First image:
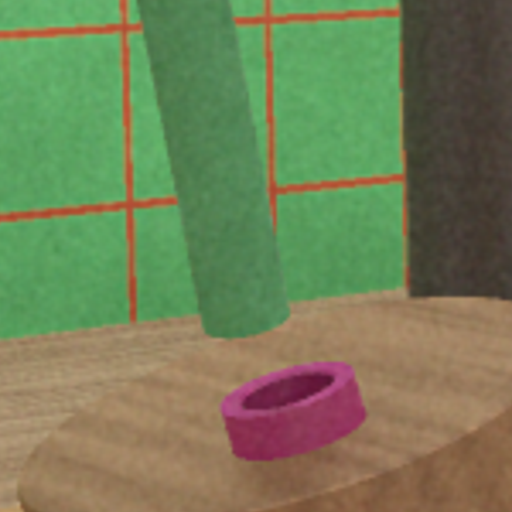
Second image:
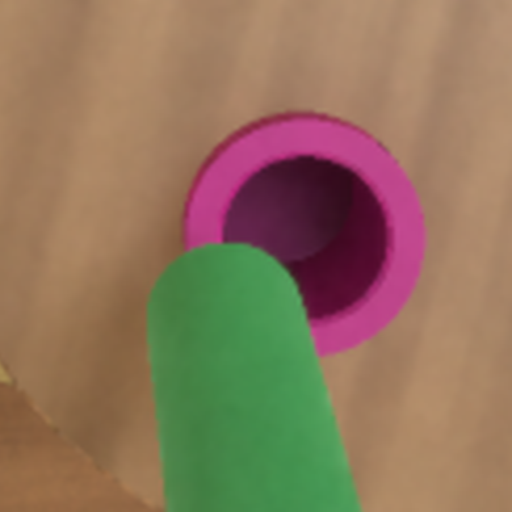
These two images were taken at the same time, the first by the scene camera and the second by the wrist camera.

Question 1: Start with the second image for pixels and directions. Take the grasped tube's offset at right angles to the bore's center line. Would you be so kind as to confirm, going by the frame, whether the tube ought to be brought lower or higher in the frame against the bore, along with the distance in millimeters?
Higher, 4 mm
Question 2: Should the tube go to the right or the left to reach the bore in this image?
The right
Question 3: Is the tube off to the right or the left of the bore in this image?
The left
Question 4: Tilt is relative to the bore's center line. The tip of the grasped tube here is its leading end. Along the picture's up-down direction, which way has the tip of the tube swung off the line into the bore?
Upward
